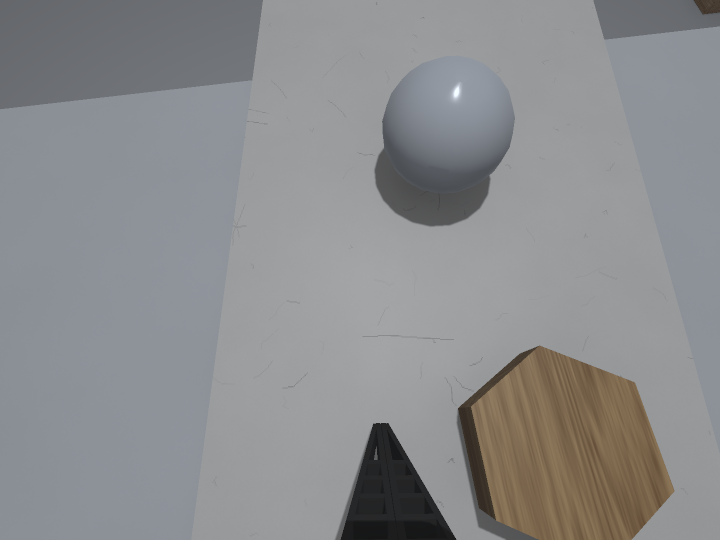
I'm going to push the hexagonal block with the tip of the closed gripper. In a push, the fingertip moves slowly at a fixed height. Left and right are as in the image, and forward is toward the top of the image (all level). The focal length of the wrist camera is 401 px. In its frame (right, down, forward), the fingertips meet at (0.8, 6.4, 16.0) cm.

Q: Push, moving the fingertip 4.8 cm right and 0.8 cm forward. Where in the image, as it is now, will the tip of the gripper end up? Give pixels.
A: (498, 409)

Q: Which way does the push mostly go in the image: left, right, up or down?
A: right

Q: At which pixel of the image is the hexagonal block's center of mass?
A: (556, 445)

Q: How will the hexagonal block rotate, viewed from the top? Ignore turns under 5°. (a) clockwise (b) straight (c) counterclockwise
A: a

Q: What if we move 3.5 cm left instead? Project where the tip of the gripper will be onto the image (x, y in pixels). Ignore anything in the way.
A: (292, 430)

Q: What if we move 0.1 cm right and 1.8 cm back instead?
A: (384, 479)
